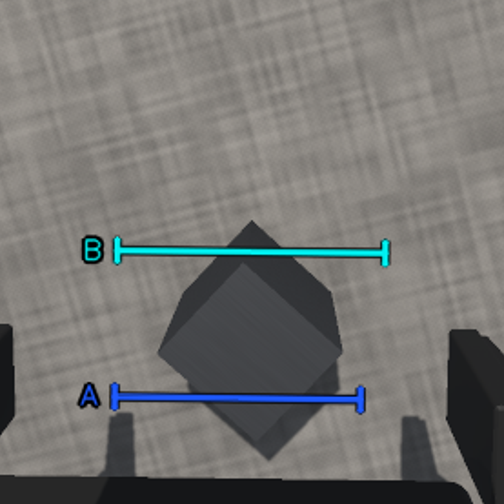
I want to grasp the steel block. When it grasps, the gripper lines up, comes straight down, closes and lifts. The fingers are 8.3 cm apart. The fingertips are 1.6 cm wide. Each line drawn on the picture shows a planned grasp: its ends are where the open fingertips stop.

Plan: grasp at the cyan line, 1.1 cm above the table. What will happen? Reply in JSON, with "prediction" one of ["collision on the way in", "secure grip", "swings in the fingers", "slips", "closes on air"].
{"prediction": "slips"}
